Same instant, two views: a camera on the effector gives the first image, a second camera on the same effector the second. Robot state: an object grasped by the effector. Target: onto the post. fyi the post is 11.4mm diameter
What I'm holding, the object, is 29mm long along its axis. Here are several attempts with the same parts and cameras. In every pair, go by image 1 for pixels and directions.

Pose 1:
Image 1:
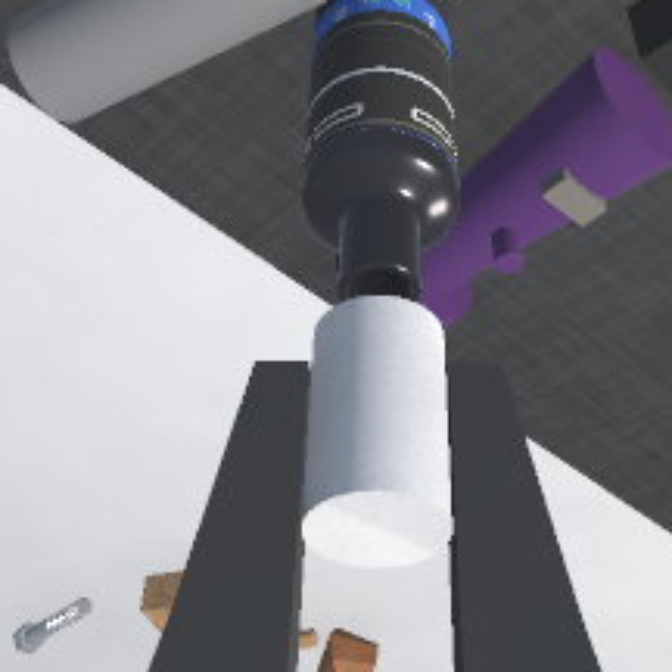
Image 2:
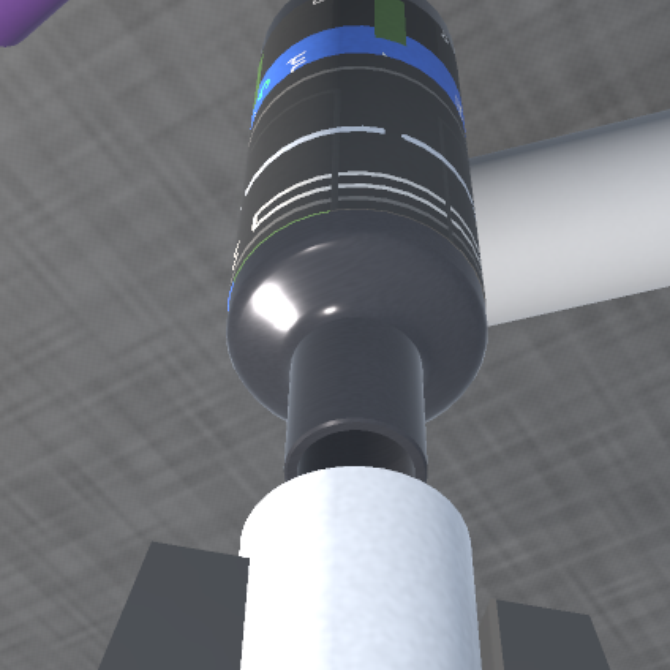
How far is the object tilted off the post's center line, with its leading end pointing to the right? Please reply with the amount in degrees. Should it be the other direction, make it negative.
0
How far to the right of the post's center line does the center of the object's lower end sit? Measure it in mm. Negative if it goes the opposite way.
0
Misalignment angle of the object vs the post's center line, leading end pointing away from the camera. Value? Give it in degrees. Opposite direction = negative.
0
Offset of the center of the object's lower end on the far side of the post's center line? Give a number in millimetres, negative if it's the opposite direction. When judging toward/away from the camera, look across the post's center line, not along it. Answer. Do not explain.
0

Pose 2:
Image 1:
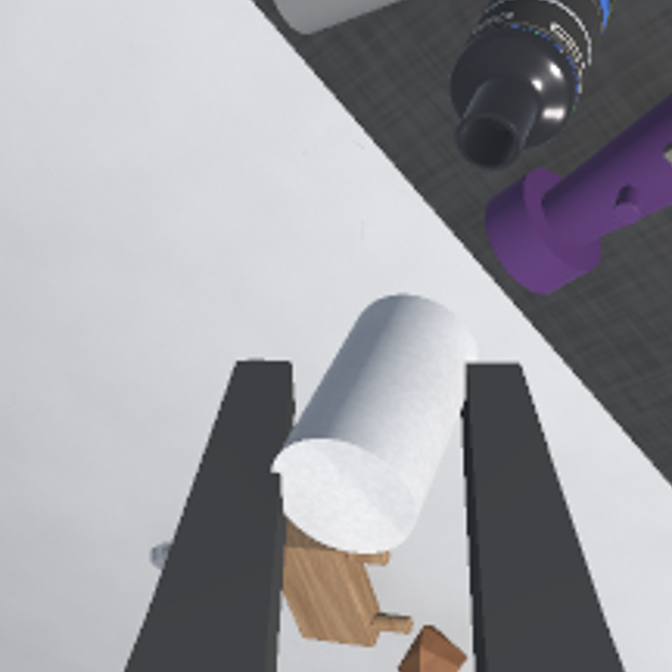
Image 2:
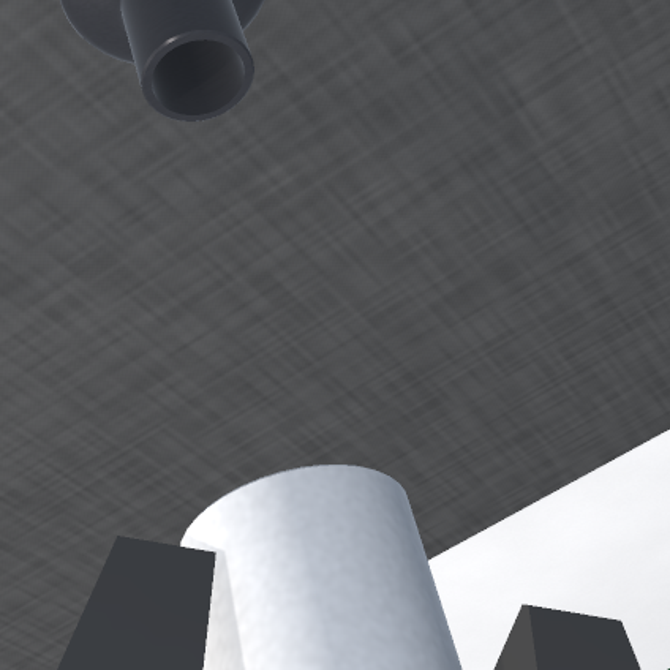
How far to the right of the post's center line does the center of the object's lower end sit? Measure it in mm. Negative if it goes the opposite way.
3
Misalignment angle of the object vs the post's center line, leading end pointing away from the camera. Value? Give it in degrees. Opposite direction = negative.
4

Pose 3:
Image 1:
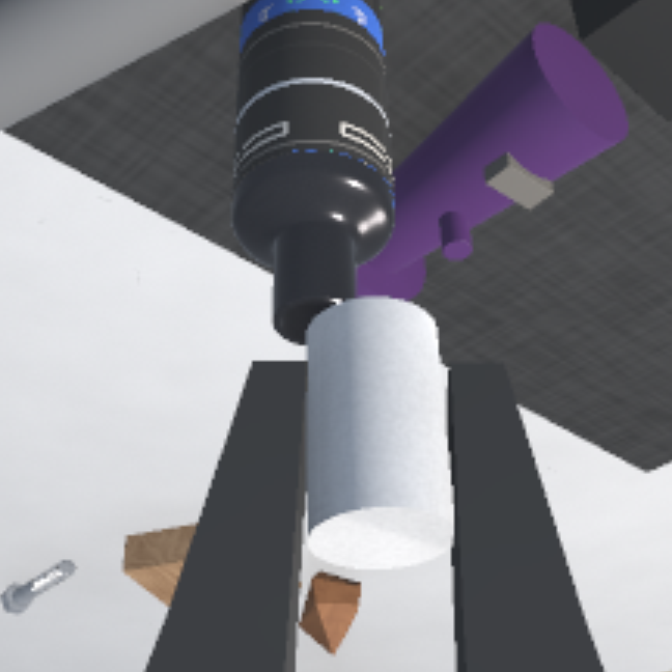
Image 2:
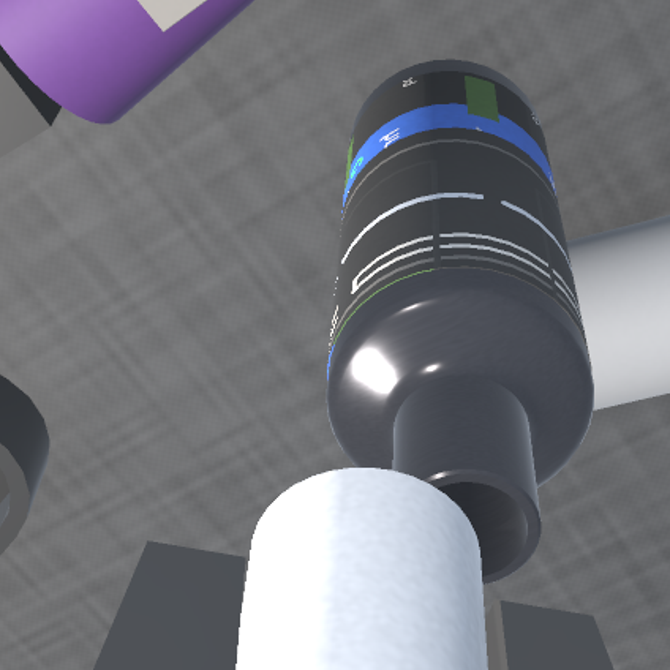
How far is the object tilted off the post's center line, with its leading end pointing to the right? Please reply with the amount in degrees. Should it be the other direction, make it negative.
0
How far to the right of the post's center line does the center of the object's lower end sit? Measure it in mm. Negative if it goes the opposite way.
7
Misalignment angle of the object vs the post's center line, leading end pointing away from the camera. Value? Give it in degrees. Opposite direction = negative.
0
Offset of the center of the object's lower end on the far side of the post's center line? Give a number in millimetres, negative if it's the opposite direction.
-2

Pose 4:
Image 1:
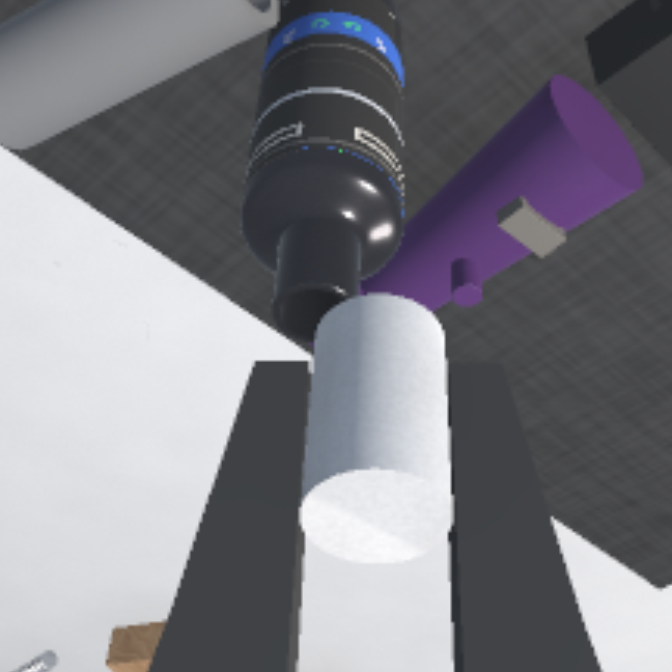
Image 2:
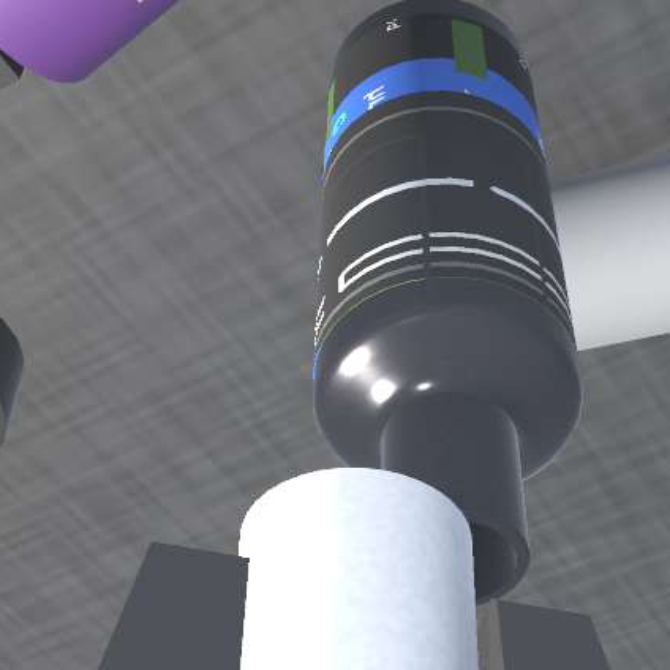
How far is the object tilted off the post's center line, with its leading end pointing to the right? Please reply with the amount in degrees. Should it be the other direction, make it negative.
0
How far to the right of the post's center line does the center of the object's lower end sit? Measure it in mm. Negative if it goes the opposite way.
9
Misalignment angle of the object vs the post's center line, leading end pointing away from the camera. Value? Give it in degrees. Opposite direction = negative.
3
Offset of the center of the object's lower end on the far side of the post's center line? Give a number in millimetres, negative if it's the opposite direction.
2

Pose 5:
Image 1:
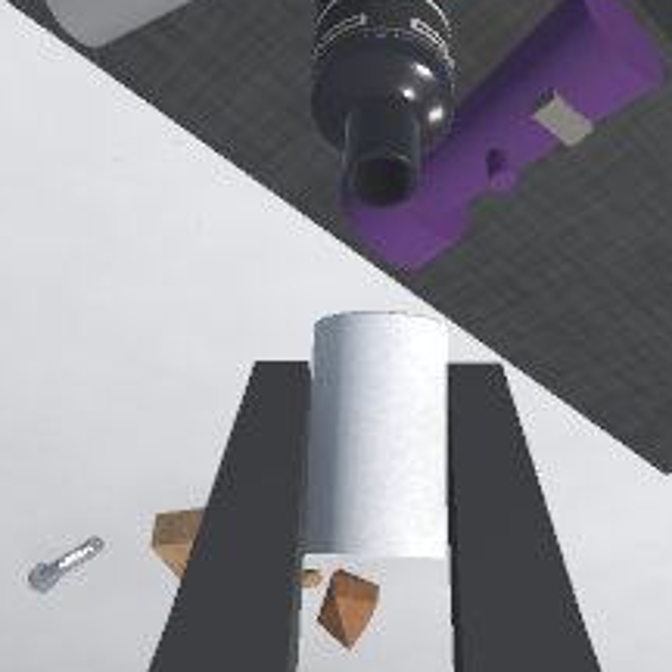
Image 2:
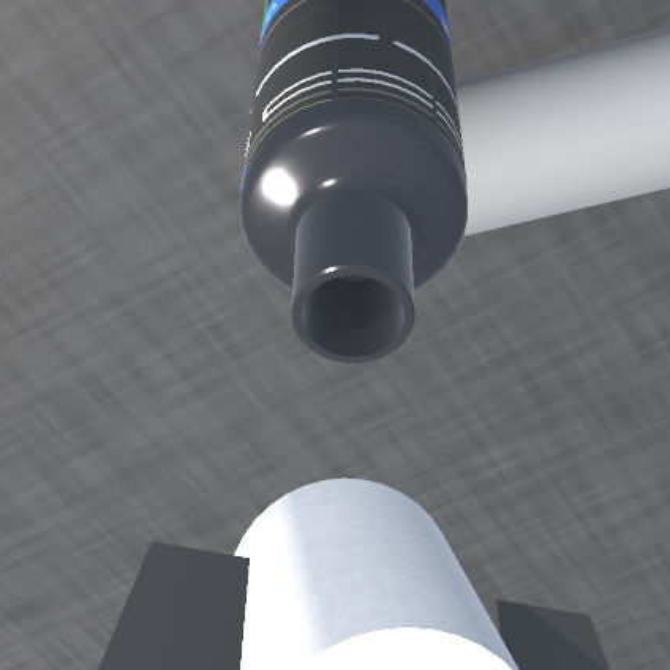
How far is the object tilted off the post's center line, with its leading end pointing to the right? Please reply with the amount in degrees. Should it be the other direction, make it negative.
1
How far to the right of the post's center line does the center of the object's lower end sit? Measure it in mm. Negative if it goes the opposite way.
0
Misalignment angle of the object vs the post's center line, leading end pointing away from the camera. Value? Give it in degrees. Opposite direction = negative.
-27
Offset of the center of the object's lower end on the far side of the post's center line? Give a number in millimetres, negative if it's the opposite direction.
-3

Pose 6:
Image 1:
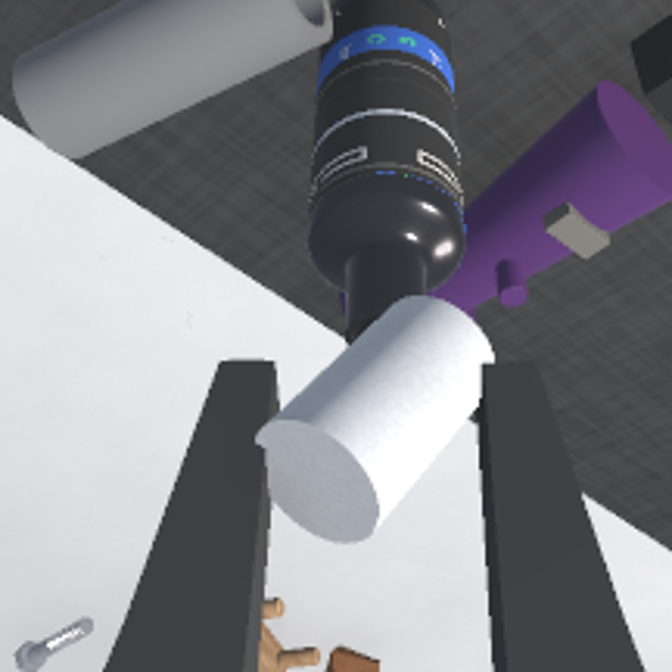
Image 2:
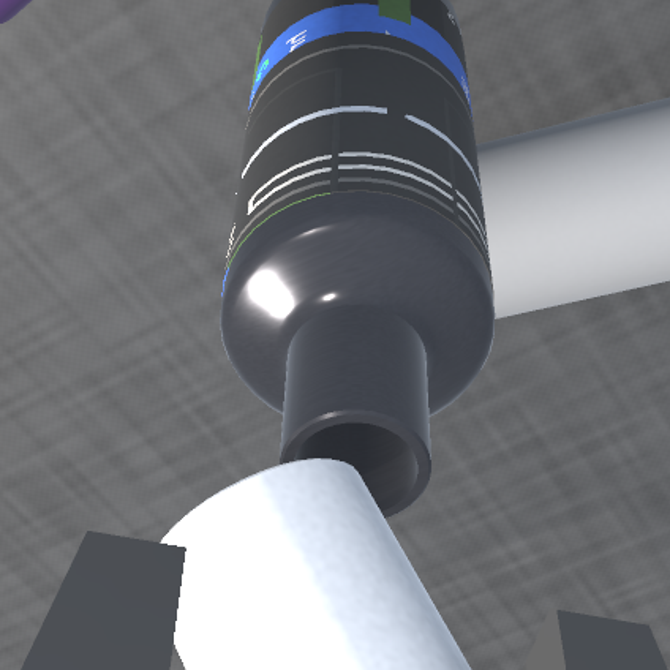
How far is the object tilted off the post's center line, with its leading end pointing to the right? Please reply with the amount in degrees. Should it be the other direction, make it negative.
31
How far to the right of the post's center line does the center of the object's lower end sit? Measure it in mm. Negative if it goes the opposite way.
7
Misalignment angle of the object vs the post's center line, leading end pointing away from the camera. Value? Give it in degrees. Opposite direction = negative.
15
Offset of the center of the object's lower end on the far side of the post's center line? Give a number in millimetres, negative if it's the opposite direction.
-3
